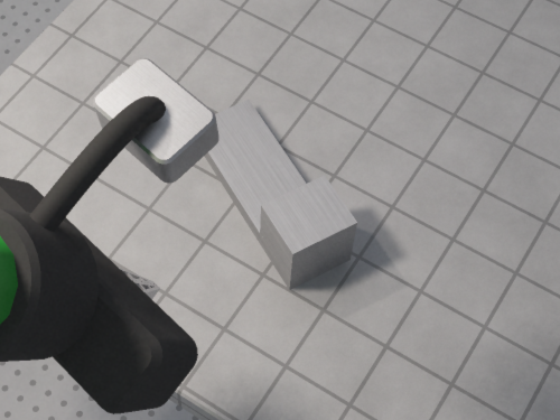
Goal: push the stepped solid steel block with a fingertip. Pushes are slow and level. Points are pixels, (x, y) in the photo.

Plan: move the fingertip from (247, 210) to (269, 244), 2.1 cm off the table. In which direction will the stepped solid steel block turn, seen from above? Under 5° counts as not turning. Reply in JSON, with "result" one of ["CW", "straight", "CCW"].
{"result": "CCW"}
